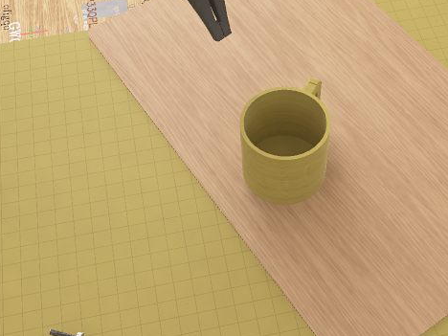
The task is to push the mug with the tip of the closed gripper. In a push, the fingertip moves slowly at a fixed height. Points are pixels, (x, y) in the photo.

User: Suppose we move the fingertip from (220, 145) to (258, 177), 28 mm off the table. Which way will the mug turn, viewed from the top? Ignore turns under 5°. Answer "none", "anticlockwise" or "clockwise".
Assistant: anticlockwise
